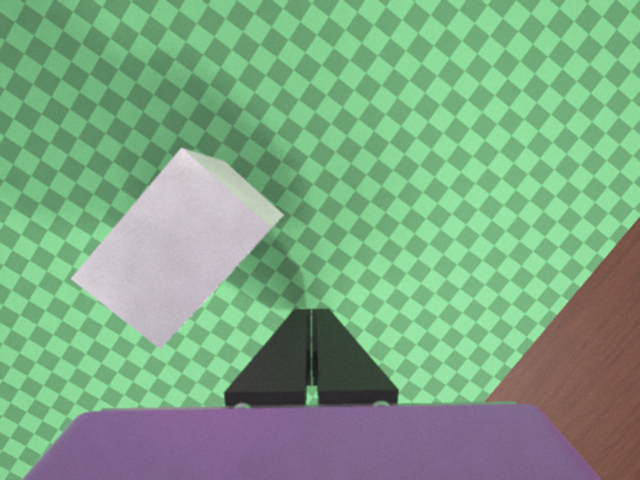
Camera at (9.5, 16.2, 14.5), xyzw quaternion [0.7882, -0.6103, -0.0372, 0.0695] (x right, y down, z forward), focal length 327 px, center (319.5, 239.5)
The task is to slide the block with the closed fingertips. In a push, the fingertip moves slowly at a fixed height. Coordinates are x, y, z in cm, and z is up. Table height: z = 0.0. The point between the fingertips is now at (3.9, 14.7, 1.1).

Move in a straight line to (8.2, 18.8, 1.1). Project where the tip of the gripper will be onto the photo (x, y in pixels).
(241, 204)

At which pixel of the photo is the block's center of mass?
(197, 240)

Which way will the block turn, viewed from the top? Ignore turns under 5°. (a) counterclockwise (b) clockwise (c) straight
a

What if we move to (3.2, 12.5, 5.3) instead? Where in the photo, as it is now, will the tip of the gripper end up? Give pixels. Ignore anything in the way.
(375, 414)

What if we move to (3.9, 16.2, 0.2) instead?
(281, 307)
